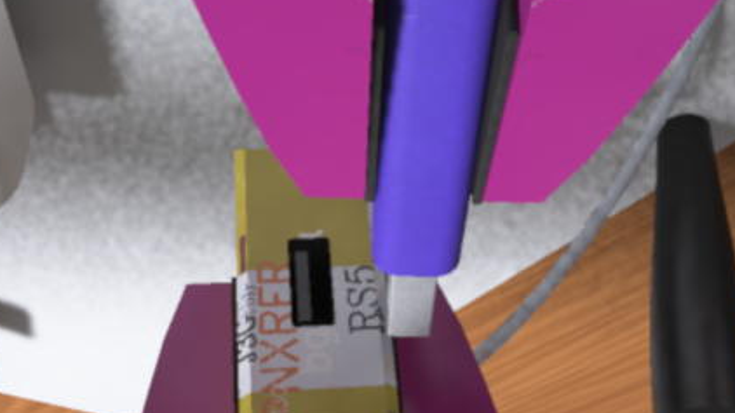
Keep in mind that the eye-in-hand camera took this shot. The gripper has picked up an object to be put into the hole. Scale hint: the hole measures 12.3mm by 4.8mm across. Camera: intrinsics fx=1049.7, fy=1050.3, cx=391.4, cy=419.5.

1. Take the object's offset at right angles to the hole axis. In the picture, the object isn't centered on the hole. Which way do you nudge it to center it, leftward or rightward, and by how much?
Leftward, 10.7 mm

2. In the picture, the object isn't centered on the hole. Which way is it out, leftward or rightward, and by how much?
Rightward, 10.7 mm

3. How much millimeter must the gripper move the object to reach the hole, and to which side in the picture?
10.7 mm to the left

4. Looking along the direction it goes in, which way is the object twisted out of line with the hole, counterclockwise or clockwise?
It's twisted 4.8° clockwise out of line.

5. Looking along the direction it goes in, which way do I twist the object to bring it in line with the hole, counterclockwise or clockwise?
Twist it 4.8° counterclockwise.

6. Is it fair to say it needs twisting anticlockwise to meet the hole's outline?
Yes

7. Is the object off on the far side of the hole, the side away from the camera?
No
